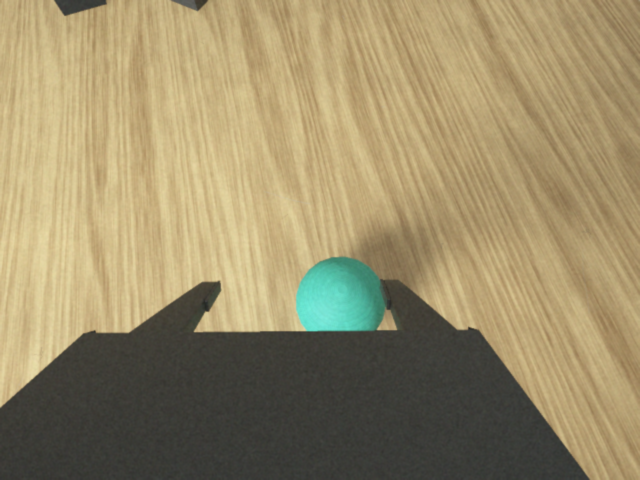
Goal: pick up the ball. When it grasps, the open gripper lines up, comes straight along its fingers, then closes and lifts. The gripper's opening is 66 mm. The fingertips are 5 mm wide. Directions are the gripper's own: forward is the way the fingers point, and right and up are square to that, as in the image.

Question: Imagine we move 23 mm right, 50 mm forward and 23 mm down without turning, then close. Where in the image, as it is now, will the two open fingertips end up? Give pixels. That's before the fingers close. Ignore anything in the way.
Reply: (288, 287) and (407, 285)

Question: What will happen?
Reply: It's held firmly, and lifts cleanly.
